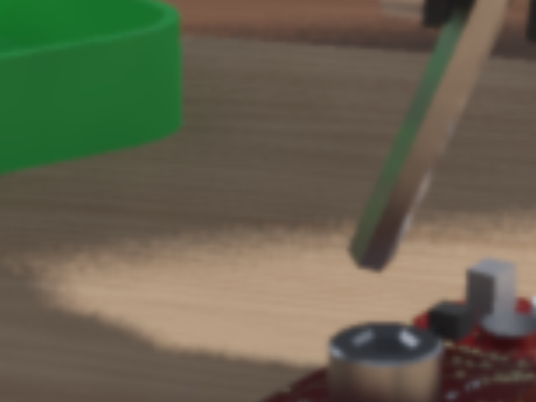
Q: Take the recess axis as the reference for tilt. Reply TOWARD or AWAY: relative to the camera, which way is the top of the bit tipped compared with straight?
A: TOWARD
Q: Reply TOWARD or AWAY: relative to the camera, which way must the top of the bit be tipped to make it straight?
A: AWAY
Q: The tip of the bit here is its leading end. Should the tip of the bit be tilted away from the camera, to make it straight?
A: No
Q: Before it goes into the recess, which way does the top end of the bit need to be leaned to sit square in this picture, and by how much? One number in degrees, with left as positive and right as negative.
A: 17°
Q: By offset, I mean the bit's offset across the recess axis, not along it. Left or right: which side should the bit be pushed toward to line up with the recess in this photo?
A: right
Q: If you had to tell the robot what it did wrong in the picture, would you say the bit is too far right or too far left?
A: I'd say it's too far left.
